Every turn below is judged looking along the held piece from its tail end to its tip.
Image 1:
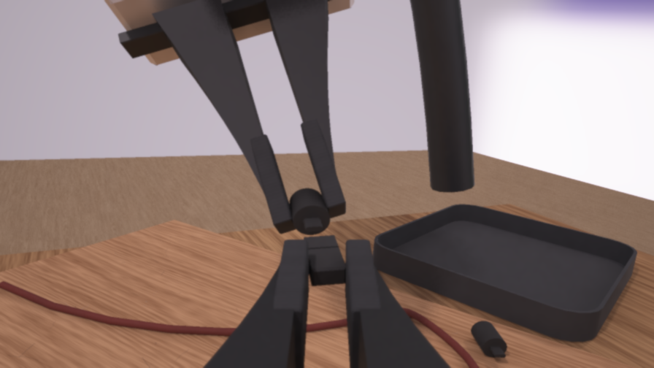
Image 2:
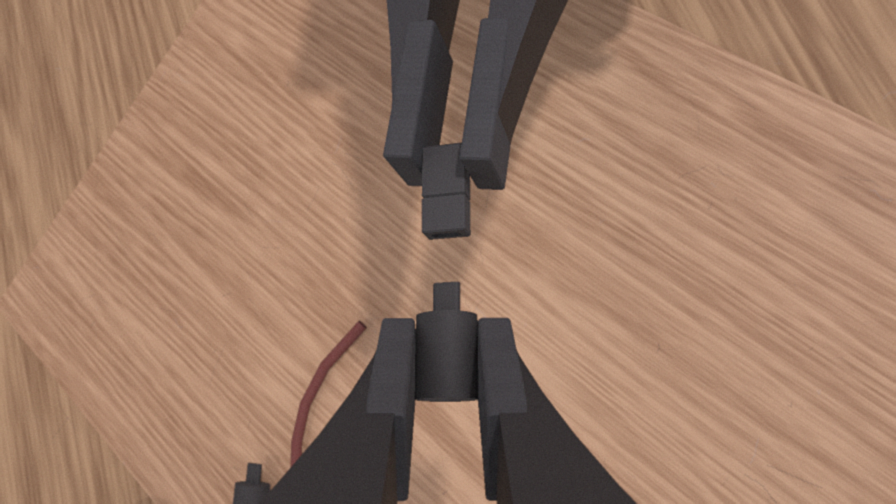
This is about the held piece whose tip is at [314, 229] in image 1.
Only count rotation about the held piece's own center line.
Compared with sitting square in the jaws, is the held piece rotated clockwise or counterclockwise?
counterclockwise
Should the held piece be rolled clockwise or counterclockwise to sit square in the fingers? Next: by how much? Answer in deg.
clockwise, 15°
